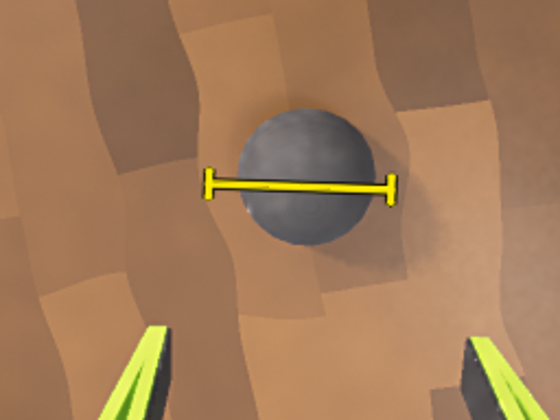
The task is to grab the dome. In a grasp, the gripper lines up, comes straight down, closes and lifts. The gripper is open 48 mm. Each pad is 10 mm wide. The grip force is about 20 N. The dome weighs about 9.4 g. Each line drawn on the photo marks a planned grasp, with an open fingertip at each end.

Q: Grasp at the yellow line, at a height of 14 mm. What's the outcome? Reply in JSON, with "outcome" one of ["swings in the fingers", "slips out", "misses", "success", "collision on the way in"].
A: {"outcome": "slips out"}
